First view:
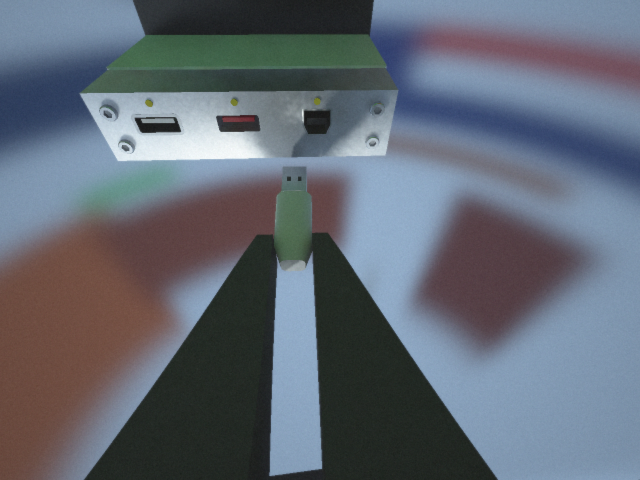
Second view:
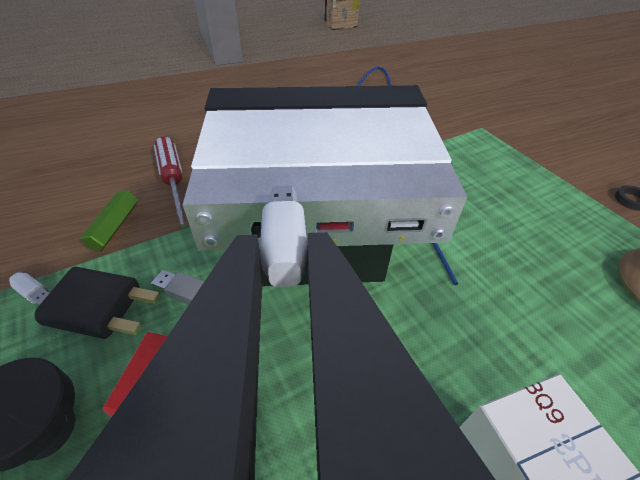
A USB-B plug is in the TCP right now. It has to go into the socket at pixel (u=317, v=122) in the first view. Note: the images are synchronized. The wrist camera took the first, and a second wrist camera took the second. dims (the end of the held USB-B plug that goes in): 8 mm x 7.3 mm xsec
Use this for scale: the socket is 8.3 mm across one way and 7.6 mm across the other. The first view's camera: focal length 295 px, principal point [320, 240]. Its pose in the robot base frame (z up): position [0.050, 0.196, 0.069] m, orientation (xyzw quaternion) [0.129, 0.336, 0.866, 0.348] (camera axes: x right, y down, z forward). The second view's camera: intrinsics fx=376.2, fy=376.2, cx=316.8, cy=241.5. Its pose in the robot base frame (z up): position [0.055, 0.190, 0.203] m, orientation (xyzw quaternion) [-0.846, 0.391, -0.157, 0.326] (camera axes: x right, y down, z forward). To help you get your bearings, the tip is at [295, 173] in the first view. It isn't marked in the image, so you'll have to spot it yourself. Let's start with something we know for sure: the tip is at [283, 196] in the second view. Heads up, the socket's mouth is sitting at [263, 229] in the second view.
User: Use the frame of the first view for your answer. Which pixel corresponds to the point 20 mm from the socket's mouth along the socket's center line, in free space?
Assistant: [320, 157]

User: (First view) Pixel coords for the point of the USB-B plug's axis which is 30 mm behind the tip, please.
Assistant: [293, 248]

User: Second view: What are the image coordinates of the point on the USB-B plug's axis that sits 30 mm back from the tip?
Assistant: [284, 259]

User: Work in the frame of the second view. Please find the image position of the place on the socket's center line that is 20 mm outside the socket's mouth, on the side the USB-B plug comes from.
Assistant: [260, 277]

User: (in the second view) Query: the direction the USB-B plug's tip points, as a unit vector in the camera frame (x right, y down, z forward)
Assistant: [-0.08, -0.59, 0.80]

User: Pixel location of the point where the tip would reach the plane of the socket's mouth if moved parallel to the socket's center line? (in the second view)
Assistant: [283, 190]

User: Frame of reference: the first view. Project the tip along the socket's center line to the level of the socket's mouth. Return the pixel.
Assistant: [295, 169]

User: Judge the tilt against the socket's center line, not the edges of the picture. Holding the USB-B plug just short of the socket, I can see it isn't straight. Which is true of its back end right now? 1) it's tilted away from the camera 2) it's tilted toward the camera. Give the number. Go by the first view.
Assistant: 1

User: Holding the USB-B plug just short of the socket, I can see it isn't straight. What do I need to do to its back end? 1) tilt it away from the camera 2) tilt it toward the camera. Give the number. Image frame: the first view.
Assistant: 2

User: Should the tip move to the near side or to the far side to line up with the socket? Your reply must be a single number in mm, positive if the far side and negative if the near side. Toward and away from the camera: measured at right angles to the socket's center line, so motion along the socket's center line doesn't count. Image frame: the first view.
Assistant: -16.8

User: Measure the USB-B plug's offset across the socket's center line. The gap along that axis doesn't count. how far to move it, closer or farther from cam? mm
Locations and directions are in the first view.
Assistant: closer, 16.8 mm

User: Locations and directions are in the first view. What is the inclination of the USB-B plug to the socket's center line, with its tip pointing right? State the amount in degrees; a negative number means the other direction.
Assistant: 1.6

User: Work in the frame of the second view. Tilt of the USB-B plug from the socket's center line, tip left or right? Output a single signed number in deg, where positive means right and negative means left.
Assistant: -0.4
